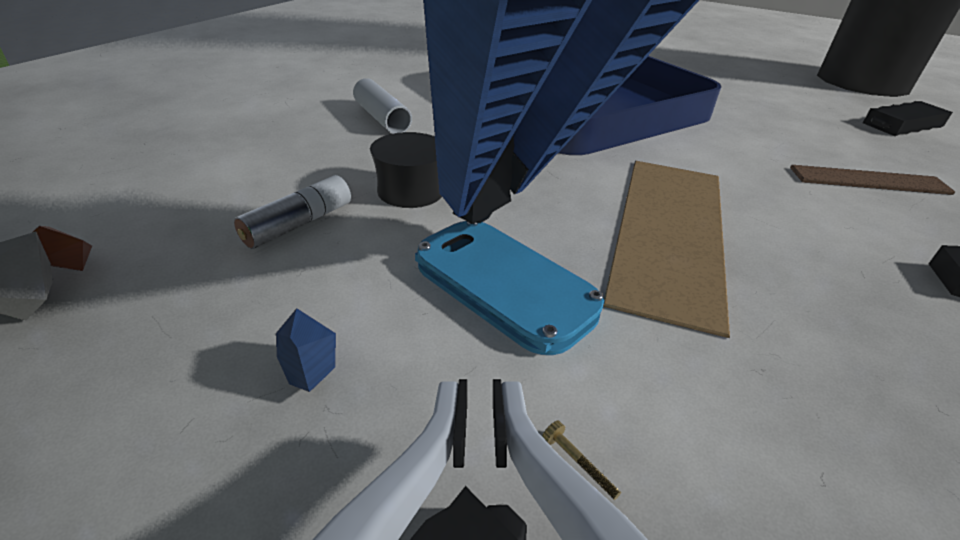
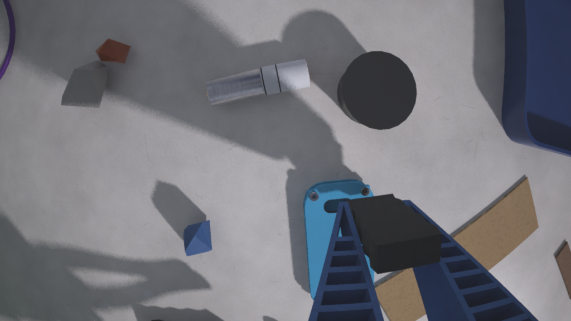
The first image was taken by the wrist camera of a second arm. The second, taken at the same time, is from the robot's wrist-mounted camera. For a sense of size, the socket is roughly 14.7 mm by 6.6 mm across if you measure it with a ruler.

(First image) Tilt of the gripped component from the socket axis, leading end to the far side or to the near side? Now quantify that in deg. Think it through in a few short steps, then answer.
If it were straight, the gripped component would be seen about 57° from end-on
It's seen about 57° from end-on
Its rear end leans 57 - 57 = 0°
So: 0°
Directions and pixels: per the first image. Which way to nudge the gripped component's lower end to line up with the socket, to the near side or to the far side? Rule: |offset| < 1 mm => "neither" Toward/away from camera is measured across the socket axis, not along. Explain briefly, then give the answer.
The first image: leading end at [482, 219], socket at [457, 242]
The second image: leading end at [367, 204], socket at [338, 205]
Let g be the gap along the axis, d the offset away from the first image's camera, and s the offset to the right in the first image
s ≈ 9.7 mm
In the first image it looks 10.0 mm out along the axis: 0.82 g + 0.58 d - 0.02 s = 10.0
In the second image it looks 13.1 mm across the axis (right is positive): 0.95 d + 0.3 s = 13.1
Solving: g = 4.8 mm, d = 10.7 mm
So: near side
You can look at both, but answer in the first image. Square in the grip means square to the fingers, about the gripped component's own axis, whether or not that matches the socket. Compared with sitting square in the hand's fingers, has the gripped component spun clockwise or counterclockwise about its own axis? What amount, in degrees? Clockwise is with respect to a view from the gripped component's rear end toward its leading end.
counterclockwise, 7°
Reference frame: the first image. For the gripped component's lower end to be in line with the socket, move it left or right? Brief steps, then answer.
Leading end at [482, 219], socket at [457, 242]
Gap along the axis ≈ 4.9 mm
Pushed straight in, it lands at [481, 229]
Its miss has a component of 23.3 px right
Scale that way ≈ 2.4 px/mm
Offset = 23.3 / 2.4 = 9.7 mm
So: left
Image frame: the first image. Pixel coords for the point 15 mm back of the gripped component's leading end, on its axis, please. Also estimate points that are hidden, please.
[482, 188]
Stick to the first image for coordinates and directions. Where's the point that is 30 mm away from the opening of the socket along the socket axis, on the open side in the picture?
[459, 177]
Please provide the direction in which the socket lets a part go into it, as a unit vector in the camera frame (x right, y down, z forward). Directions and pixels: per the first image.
[-0.05, 0.78, 0.62]
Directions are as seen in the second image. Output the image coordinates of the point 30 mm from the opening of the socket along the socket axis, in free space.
[350, 225]
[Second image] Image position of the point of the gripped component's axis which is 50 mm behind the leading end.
[398, 240]
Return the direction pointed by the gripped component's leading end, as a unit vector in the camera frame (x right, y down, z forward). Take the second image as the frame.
[0.04, -0.12, 0.99]
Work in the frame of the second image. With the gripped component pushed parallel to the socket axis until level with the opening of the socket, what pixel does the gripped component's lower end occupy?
[365, 201]
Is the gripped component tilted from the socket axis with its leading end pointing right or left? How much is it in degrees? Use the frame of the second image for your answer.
right, 2°
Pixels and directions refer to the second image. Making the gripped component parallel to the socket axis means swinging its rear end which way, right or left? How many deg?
right, 2°
